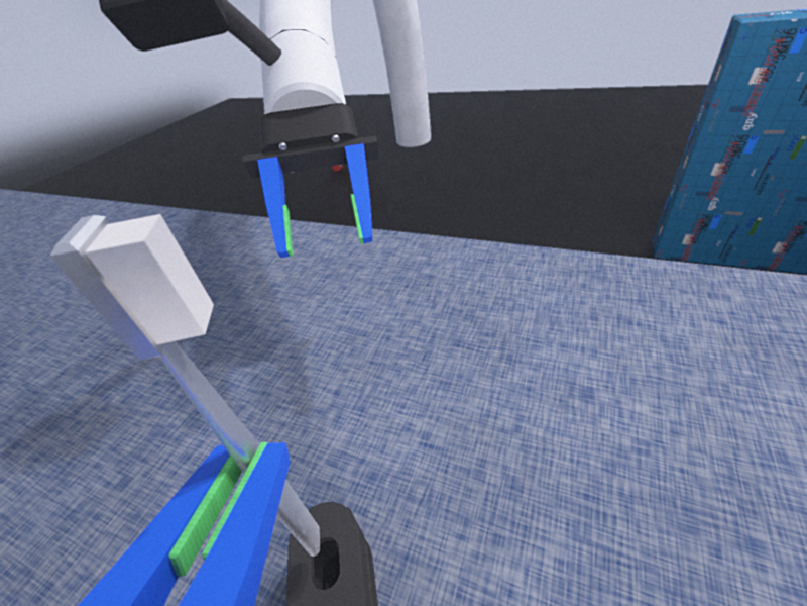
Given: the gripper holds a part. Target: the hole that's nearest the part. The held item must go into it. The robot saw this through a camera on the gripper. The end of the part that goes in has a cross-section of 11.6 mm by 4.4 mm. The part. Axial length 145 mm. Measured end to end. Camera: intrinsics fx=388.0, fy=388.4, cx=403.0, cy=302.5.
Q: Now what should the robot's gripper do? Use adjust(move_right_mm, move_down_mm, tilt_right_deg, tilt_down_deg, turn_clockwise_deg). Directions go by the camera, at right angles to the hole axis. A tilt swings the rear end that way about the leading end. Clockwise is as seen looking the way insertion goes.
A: adjust(0.7, 3.2, 0, 0, 0)

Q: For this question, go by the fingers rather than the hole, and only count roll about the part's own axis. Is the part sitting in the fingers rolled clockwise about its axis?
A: No

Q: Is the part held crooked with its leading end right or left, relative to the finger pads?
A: Right

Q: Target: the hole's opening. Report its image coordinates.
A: (325, 562)

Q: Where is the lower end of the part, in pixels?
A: (316, 543)

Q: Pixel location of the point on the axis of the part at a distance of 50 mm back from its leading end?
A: (275, 489)

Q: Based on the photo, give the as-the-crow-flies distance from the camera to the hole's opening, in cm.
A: 19.9 cm

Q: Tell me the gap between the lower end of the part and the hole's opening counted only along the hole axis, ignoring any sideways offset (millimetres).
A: 13 mm

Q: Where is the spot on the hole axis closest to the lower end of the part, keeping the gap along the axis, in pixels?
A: (316, 551)

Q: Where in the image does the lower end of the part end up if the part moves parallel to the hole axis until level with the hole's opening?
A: (324, 553)
